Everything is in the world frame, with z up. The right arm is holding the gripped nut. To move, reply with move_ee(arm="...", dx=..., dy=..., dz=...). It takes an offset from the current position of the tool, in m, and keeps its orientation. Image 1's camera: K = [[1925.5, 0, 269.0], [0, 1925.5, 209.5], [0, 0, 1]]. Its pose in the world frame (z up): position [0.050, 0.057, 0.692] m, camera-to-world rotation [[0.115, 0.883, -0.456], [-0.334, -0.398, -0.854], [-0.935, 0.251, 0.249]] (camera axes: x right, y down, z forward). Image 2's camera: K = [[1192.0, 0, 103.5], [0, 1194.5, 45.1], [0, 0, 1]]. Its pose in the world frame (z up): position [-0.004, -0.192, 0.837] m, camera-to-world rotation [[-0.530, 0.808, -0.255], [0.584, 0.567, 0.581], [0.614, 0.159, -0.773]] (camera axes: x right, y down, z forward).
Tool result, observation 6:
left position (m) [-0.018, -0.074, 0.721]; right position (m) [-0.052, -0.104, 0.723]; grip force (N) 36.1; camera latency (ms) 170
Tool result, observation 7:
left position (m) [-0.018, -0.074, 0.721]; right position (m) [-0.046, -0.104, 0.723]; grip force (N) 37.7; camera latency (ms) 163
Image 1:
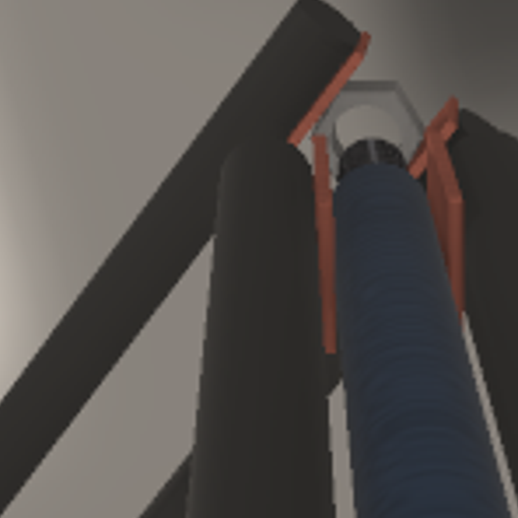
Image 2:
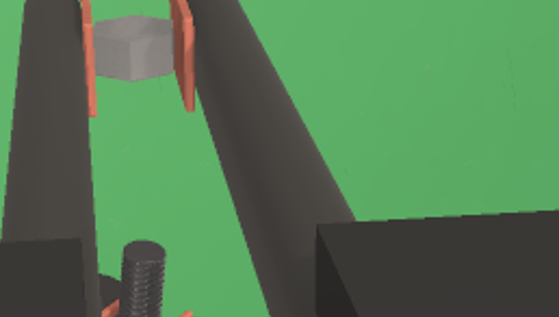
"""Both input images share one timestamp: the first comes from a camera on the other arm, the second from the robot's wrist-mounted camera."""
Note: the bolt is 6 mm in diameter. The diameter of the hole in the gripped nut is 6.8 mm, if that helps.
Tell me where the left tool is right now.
[-0.018, -0.074, 0.721]
